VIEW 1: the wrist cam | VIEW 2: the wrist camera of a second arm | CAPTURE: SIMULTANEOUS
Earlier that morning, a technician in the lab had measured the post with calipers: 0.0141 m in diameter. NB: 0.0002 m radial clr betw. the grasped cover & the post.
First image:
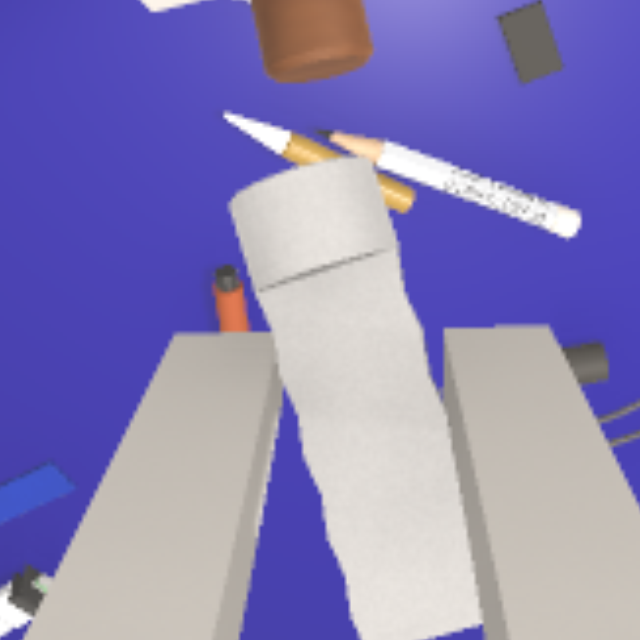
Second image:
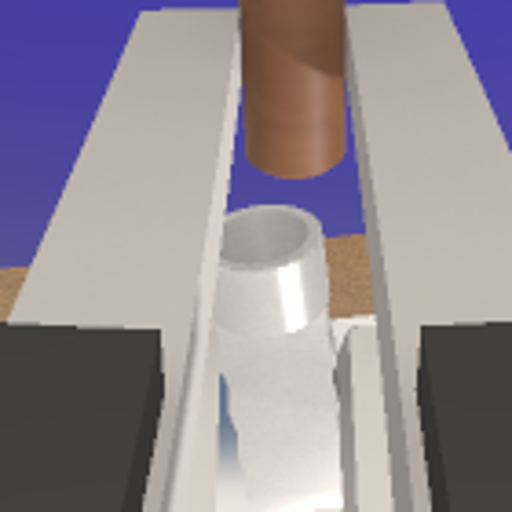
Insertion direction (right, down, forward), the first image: [-0.19, -0.98, 0.07]
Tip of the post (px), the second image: (295, 155)
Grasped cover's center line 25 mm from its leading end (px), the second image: (279, 364)
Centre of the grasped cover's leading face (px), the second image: (259, 236)
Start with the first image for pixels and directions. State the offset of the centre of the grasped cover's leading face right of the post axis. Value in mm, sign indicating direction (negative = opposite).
-5
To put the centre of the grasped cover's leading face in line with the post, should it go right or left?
Right
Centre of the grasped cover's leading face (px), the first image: (299, 181)
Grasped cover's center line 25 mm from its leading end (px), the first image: (359, 376)
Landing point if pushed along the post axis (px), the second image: (257, 160)
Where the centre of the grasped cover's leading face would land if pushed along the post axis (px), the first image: (278, 77)
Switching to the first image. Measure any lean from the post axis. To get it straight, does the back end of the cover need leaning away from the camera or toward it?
Away from the camera
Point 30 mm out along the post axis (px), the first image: (368, 305)
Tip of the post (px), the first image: (321, 70)
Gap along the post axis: 13 mm
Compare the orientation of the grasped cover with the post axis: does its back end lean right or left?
Right
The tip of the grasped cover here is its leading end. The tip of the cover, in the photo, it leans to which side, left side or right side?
left
